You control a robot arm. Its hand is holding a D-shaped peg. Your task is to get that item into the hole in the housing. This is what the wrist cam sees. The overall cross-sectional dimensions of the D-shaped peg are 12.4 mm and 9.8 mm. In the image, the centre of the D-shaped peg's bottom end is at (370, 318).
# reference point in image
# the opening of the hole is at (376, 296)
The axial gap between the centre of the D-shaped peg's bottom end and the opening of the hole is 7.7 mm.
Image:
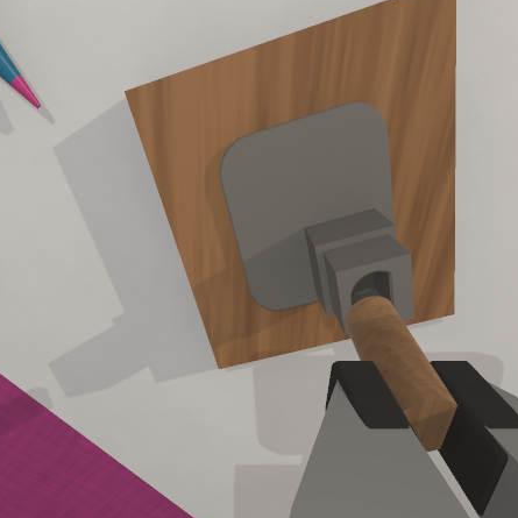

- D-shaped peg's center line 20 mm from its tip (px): (394, 363)

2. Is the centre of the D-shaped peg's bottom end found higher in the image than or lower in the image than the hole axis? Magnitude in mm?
2.7 mm lower

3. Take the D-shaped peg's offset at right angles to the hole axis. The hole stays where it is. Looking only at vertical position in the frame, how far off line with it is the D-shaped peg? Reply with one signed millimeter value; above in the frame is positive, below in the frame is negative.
-2.7 mm

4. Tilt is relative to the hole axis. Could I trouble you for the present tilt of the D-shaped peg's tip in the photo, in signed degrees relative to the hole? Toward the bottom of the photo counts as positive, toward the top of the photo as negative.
-2.5°

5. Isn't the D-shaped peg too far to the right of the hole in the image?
No

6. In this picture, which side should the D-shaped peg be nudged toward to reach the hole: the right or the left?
It should be nudged toward the right.

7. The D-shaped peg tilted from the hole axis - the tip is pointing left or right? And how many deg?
0.9 deg right

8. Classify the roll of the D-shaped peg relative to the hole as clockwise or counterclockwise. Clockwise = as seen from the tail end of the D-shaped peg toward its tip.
clockwise

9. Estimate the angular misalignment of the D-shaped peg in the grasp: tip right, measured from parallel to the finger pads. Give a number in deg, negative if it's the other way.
1.4
